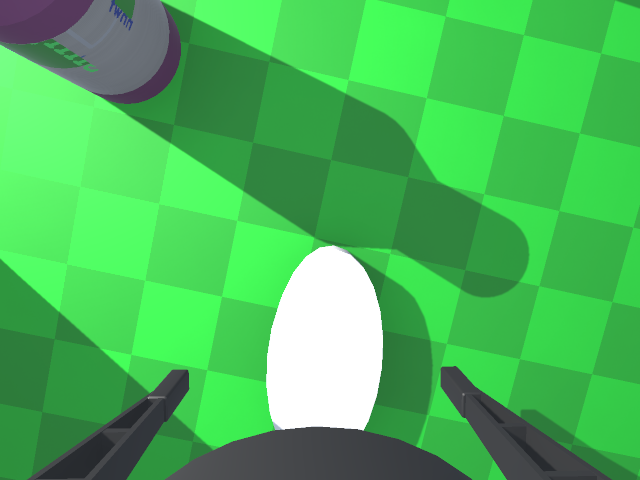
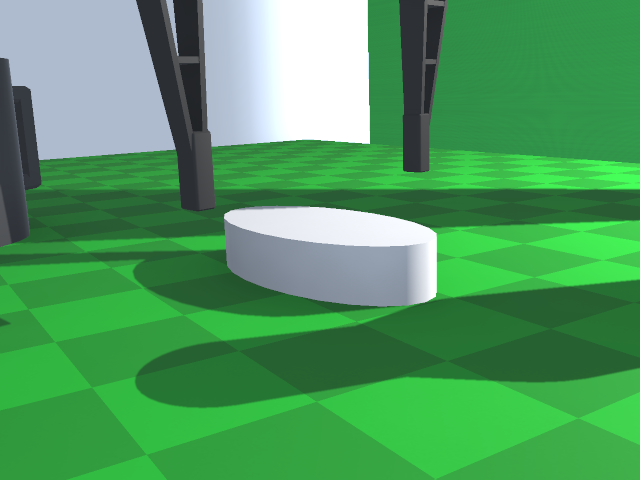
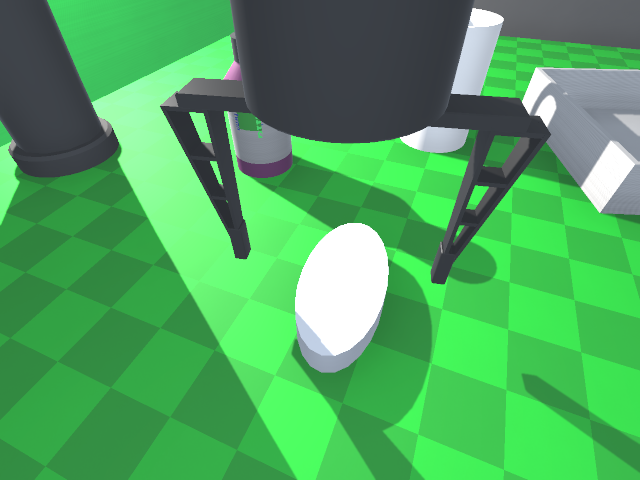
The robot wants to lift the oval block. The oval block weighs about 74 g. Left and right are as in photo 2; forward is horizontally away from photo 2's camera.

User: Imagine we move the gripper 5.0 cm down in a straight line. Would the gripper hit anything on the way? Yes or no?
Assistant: Yes
